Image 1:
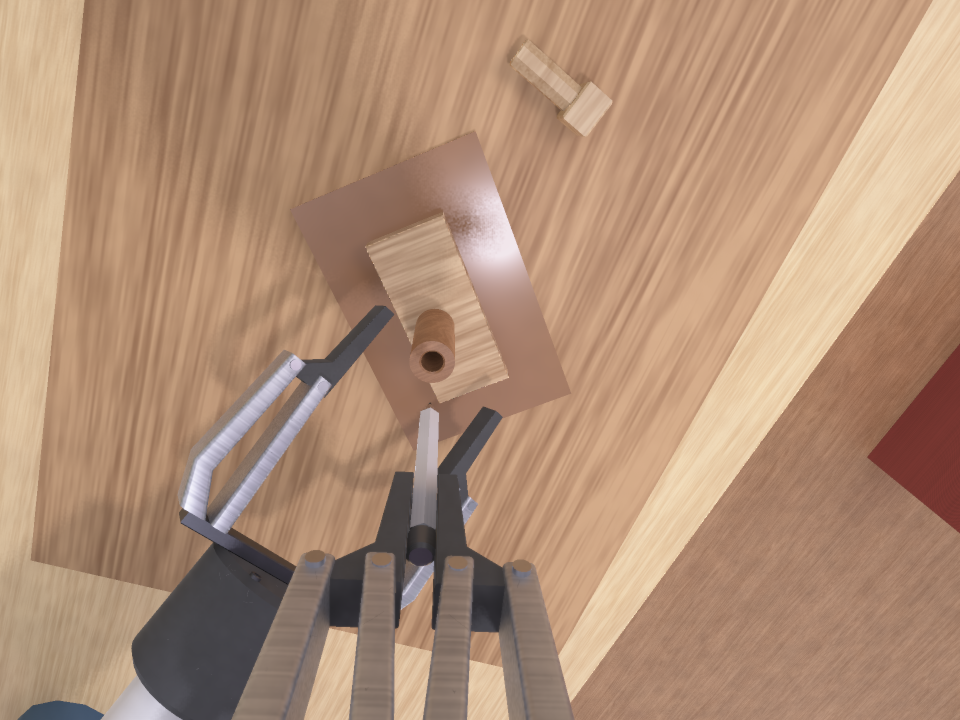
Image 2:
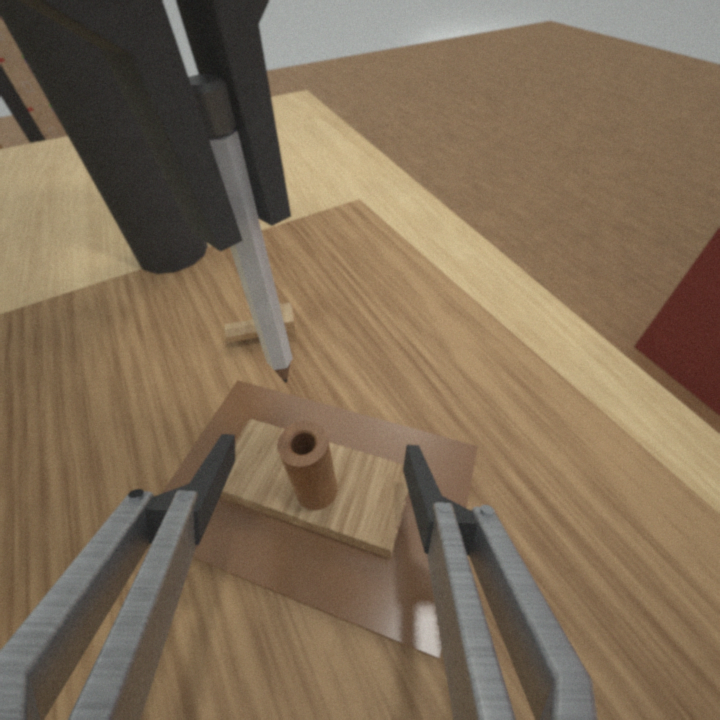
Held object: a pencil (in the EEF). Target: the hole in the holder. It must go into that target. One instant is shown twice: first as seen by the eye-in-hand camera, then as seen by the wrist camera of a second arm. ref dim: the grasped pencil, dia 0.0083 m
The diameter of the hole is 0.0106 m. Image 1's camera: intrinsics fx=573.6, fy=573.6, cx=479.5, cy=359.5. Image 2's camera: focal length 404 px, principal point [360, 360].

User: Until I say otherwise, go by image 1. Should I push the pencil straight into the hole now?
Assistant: Yes. It's lined up and straight, so push it straight in.
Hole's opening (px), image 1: [432, 362]
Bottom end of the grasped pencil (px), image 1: [430, 403]
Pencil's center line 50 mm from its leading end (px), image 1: [425, 473]
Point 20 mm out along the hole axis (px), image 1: [430, 380]
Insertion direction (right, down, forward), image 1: [-0.04, -0.39, 0.92]
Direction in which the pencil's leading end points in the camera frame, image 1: [-0.05, -0.39, 0.92]
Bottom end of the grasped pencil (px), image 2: [285, 381]
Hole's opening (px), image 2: [302, 442]
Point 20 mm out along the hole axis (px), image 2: [294, 417]
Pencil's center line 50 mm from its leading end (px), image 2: [251, 260]
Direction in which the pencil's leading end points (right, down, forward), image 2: [0.03, 0.65, 0.76]
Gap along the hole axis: 42.2 mm
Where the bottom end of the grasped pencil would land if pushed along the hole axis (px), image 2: [303, 442]
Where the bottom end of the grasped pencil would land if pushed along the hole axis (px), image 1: [433, 362]
